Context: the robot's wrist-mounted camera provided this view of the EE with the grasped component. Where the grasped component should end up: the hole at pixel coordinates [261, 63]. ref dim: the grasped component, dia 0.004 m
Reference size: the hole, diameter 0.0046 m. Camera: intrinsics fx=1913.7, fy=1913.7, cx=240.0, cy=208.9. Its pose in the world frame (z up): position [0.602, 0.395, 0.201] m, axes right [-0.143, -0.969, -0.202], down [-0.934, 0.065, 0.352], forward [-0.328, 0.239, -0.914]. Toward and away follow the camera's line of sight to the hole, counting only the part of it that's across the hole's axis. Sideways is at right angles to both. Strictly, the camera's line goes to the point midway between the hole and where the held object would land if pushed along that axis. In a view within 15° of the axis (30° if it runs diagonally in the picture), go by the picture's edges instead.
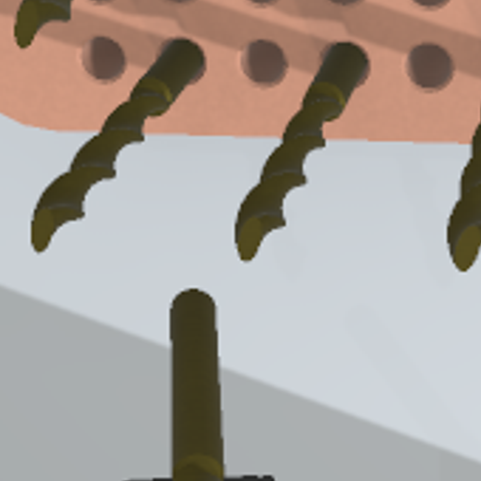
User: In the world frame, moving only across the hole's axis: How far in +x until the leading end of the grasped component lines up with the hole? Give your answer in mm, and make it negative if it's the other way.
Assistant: 11.9
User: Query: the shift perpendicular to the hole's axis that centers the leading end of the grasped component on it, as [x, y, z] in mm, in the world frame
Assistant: [11.9, -1.1, 0.0]
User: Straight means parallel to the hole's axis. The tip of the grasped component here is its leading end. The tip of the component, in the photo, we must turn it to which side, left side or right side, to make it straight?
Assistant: right
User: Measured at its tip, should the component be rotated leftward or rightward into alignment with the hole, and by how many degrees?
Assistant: Rightward, 13°
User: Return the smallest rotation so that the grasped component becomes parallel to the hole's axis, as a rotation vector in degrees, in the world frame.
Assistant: [-13, 4, 0]
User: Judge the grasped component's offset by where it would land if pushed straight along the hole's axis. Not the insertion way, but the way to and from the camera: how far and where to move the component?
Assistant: 10.0 mm closer to the camera
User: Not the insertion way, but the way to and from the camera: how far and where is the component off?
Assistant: 10.0 mm too far from the camera
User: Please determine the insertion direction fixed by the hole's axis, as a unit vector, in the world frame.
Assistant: [0.00, 0.00, -1.00]
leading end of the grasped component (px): (193, 307)
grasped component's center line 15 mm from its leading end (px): (195, 390)
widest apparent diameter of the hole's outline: 46 px
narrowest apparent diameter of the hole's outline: 43 px
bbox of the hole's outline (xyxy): [239, 41, 284, 85]
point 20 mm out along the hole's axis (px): (219, 124)
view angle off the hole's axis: 20°
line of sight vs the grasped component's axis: 26°
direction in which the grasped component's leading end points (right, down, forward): [-0.04, -0.40, 0.92]
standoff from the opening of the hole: 34.3 mm
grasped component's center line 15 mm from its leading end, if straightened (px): (150, 382)
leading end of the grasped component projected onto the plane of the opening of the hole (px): (268, 174)
